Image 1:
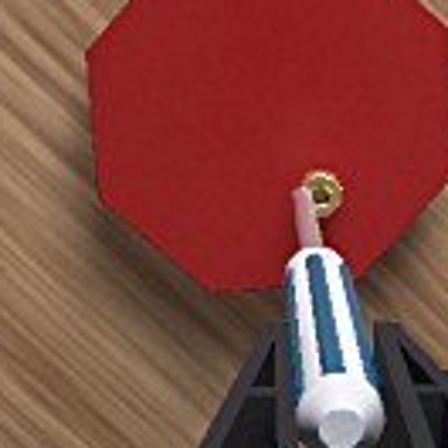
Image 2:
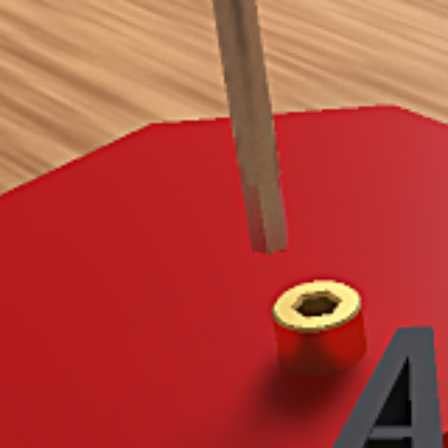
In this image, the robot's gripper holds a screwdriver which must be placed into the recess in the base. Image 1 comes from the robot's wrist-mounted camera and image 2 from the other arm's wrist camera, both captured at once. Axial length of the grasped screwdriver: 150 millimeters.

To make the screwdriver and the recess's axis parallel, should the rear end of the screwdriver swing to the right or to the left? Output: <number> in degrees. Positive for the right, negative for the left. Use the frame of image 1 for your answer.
0
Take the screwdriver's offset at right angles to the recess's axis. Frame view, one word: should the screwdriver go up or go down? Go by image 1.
down
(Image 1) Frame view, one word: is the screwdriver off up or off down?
up
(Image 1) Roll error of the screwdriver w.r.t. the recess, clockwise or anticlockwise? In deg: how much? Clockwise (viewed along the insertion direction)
Hard to tell from this view: somewhere between 1° clockwise and 29° anticlockwise. I'd look again from closer, or from another side.
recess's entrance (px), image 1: (320, 196)
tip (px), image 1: (302, 195)
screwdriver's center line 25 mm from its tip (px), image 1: (305, 216)
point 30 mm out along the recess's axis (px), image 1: (326, 222)
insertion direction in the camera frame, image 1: [-0.02, -0.27, 0.96]
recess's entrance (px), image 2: (316, 303)
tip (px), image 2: (270, 245)
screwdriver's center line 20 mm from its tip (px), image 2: (249, 102)
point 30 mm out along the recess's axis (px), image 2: (287, 90)
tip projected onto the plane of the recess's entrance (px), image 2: (278, 297)
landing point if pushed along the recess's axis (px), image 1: (301, 189)
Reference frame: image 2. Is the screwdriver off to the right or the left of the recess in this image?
The left
